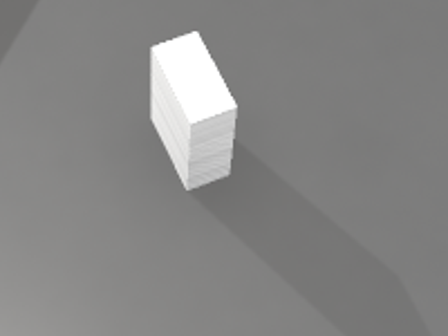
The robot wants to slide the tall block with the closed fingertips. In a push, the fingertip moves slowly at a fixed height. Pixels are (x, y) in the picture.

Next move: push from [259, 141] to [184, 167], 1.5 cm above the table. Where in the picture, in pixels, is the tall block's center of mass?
[191, 112]

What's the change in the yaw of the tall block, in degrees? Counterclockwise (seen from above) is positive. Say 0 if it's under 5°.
-48
